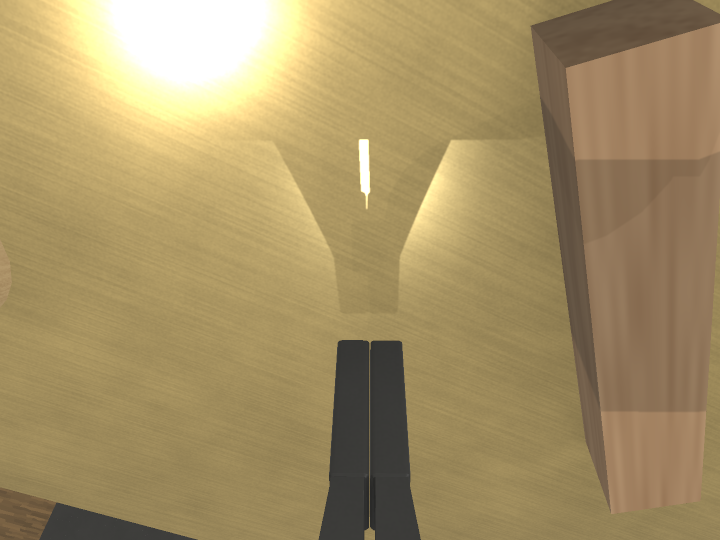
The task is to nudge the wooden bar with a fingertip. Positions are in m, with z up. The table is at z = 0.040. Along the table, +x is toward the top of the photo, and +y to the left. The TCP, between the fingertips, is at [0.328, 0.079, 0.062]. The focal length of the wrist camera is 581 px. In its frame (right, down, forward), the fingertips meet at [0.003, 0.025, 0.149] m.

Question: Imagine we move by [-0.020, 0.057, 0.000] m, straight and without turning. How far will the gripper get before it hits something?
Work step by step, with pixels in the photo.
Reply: Path of the gripper's tip: [369, 368] to [165, 416]
Height above the table: 0.022 m to 0.022 m
Nothing is in the way.
Answer: All the way

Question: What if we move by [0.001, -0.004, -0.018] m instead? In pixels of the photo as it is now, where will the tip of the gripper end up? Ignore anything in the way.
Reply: [382, 318]
